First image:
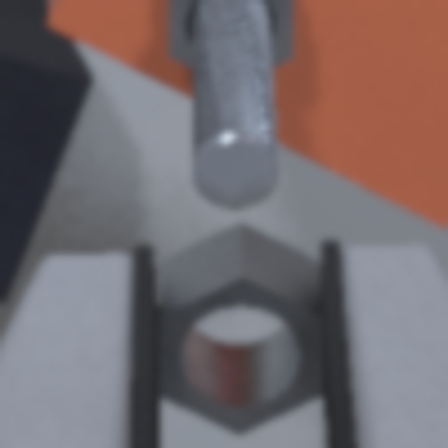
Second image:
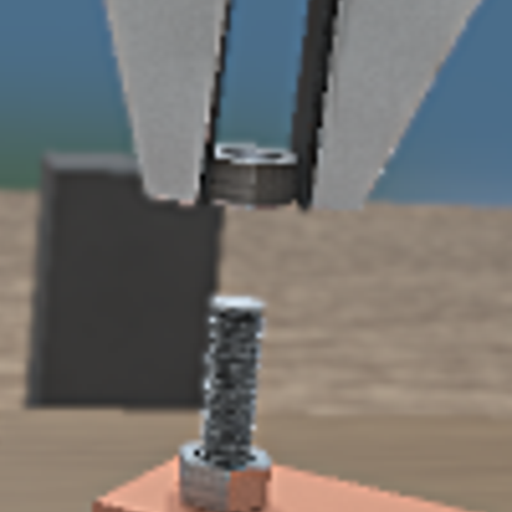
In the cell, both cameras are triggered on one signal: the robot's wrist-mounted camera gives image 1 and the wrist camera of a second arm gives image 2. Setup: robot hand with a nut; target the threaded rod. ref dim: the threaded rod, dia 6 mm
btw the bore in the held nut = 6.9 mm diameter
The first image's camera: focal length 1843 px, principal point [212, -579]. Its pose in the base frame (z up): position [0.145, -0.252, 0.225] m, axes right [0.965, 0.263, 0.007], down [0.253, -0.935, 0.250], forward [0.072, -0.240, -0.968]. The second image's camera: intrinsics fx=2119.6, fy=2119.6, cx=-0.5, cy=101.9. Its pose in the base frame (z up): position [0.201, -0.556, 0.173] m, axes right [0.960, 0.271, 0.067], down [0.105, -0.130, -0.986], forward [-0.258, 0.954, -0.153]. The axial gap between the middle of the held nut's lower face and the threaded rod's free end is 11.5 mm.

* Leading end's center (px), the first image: [238, 295]
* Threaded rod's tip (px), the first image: [235, 174]
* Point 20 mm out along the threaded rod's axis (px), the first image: [242, 402]
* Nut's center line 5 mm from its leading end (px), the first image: [240, 356]
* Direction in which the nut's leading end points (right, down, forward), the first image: [-0.01, -0.25, 0.97]
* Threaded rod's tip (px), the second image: [238, 302]
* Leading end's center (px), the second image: [247, 200]
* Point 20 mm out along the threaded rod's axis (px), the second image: [254, 123]
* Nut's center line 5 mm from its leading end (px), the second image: [251, 155]
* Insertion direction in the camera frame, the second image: [-0.07, 0.99, 0.15]
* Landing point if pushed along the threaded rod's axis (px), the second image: [238, 302]
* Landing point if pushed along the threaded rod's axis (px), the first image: [235, 174]
